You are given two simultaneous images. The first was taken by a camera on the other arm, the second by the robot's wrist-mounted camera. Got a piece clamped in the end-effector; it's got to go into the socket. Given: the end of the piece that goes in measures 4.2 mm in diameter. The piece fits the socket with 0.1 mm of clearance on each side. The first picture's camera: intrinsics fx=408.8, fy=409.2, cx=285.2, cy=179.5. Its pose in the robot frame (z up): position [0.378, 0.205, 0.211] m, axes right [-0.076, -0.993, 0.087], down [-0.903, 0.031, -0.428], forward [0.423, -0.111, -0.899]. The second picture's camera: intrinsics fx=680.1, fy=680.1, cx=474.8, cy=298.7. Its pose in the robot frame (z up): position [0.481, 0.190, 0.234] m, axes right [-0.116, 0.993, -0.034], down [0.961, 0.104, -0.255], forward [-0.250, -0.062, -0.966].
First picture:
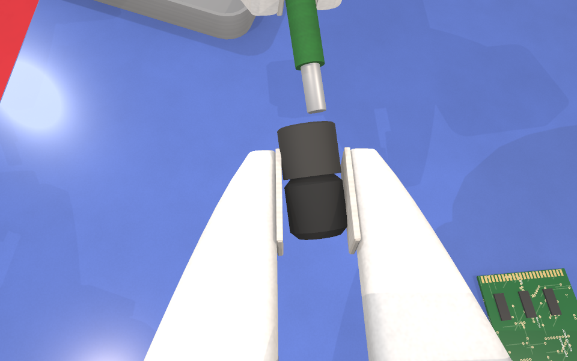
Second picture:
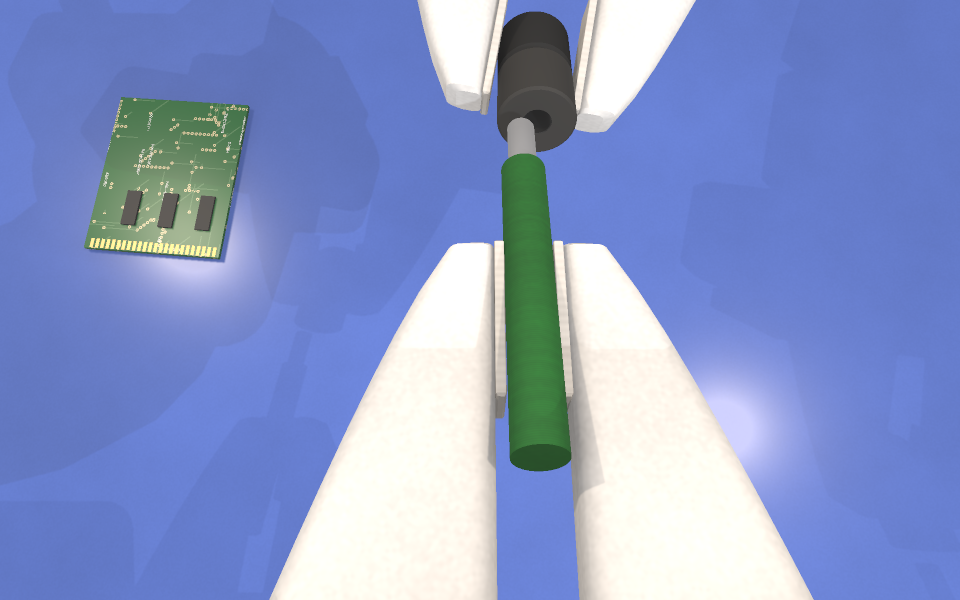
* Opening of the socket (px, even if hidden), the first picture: (305, 126)
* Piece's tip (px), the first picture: (316, 111)
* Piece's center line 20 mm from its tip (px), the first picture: (303, 20)
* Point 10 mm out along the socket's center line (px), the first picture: (299, 81)
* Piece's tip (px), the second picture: (520, 128)
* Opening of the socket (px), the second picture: (536, 122)
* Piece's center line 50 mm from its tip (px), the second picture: (537, 412)
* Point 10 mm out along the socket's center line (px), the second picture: (539, 163)
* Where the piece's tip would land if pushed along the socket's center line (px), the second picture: (520, 117)
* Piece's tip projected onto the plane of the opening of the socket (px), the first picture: (318, 124)
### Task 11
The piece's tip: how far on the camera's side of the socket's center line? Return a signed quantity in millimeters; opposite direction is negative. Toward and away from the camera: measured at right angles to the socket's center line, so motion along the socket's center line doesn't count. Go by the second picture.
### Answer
1.1
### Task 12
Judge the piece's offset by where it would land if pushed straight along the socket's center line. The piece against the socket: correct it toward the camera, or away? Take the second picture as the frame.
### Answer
away
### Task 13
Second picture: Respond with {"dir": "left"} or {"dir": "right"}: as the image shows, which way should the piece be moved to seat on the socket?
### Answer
{"dir": "right"}
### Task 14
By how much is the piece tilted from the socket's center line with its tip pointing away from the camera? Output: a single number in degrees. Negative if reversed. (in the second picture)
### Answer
0.1
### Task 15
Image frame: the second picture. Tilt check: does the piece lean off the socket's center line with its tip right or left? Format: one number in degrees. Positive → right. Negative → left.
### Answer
-1.2
